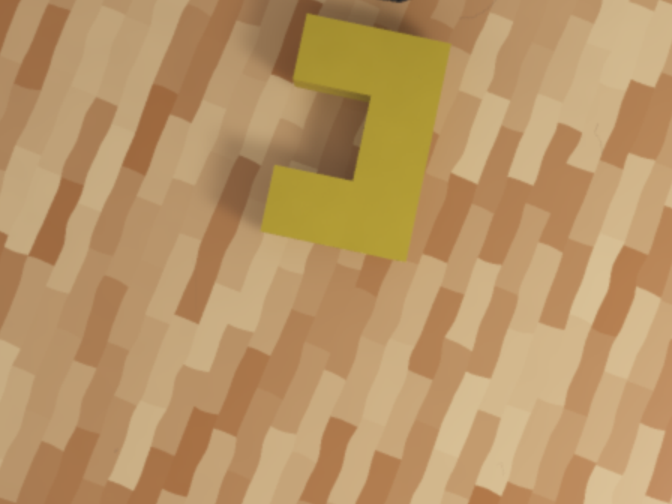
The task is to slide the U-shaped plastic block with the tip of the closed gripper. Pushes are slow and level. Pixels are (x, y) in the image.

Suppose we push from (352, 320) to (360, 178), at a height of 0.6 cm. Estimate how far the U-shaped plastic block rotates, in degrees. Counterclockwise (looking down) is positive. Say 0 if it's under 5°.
0
